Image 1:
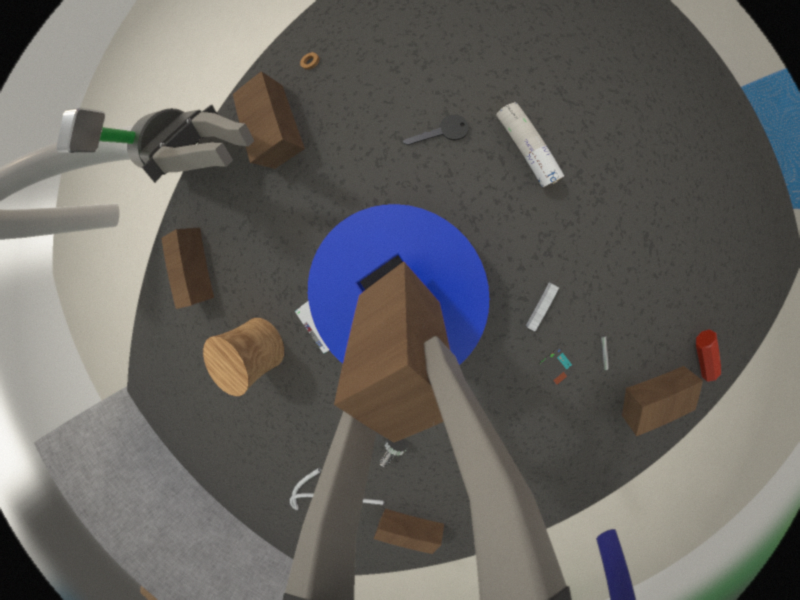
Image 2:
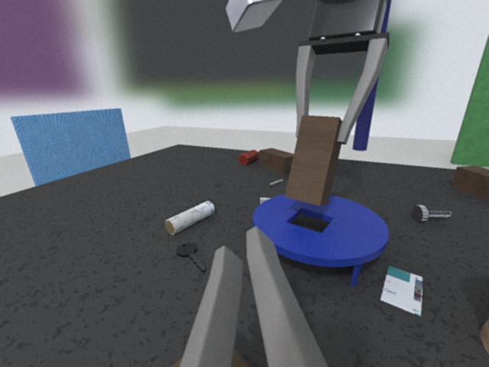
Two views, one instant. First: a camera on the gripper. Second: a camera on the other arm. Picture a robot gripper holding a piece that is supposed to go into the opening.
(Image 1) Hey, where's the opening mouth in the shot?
x=391, y=291
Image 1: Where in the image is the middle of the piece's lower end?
x=399, y=298
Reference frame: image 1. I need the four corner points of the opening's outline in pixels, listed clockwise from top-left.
x=355, y=283, x=397, y=254, x=428, y=299, x=385, y=326
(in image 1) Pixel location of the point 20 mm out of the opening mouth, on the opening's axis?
x=384, y=297
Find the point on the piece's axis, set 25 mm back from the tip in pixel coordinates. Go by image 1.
x=399, y=320
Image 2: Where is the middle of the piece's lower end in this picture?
x=306, y=200
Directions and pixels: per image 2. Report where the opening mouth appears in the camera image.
x=310, y=219
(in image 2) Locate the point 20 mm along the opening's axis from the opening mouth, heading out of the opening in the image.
x=311, y=202
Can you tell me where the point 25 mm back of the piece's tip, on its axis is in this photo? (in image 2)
x=311, y=178
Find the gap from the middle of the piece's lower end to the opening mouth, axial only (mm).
18 mm
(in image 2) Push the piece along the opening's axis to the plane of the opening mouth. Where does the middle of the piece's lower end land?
x=305, y=214
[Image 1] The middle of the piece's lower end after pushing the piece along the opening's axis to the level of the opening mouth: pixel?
x=404, y=293
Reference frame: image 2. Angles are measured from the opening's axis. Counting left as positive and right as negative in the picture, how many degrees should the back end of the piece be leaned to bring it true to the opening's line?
7.2°
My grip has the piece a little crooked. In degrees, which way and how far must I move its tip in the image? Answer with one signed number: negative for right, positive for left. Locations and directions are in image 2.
-7.2°
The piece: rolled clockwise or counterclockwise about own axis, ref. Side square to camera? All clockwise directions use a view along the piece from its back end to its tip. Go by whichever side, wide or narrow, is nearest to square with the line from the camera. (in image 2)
Clockwise
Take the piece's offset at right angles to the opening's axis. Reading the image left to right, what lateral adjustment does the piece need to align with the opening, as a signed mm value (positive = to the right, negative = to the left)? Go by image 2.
+5 mm
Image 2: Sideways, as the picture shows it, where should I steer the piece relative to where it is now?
Further right
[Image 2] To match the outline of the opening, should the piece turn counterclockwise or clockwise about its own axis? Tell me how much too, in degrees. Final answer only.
Clockwise, 2.6 degrees
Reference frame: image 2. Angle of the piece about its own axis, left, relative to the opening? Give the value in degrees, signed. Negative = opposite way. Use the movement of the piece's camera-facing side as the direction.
-2.6
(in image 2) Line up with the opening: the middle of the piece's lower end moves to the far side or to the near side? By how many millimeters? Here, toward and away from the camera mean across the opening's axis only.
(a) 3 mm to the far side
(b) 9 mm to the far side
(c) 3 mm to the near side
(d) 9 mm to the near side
d
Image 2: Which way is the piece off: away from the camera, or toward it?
away
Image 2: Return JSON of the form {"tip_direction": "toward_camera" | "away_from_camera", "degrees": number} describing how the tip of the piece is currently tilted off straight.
{"tip_direction": "toward_camera", "degrees": 19.3}
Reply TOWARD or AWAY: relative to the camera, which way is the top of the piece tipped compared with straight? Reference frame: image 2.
AWAY
